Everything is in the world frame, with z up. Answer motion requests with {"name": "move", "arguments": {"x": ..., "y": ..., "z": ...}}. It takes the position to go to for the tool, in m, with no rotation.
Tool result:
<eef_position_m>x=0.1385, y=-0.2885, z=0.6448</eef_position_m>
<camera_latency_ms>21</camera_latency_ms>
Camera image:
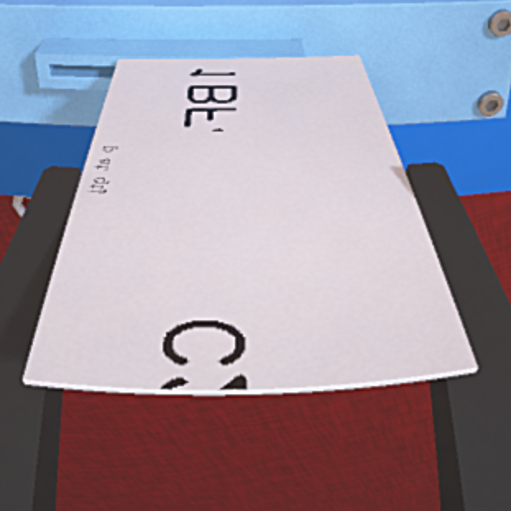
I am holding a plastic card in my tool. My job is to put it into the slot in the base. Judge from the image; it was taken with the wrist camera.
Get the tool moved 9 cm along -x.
{"name": "move", "arguments": {"x": 0.0485, "y": -0.2885, "z": 0.6448}}
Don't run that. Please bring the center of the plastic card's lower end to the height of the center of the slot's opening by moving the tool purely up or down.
{"name": "move", "arguments": {"x": 0.1385, "y": -0.2885, "z": 0.6438}}
